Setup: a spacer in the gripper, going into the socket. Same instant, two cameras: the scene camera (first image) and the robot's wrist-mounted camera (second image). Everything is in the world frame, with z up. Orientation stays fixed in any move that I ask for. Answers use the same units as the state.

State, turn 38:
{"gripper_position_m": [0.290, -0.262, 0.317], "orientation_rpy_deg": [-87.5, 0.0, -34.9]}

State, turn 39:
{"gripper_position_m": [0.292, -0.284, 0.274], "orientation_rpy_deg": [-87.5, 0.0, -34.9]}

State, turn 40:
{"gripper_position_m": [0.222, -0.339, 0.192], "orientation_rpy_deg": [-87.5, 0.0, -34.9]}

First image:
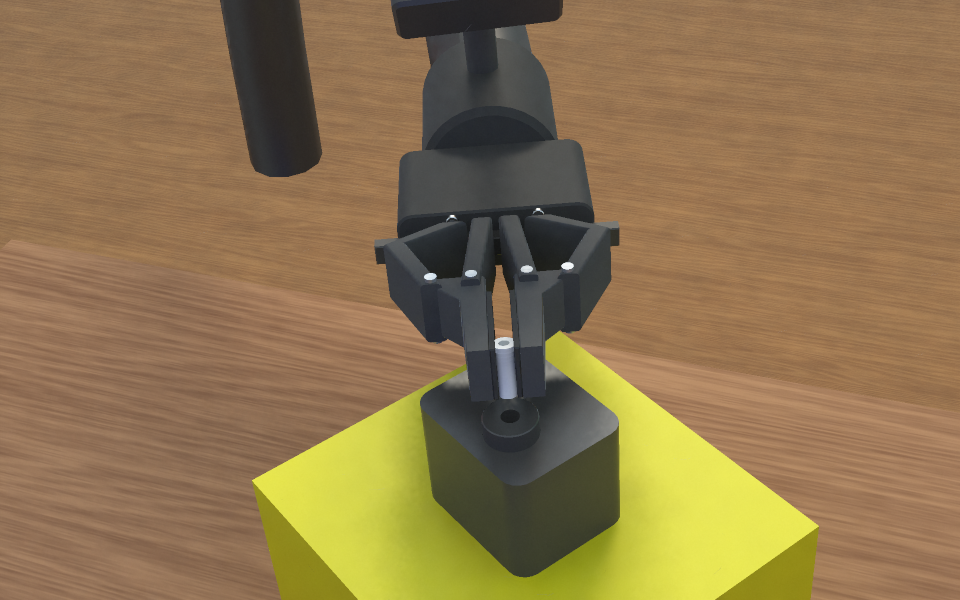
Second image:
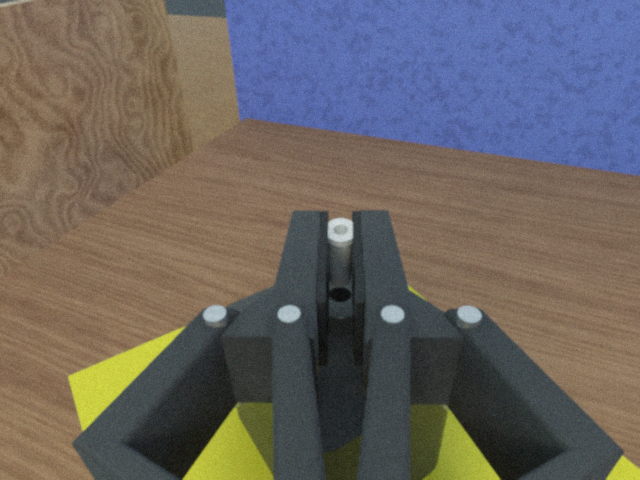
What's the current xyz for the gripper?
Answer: [0.222, -0.339, 0.192]
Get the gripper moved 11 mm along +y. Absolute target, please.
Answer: [0.222, -0.328, 0.192]
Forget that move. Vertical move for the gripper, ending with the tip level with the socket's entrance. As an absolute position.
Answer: [0.222, -0.339, 0.184]
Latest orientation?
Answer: [-87.5, 0.0, -34.9]
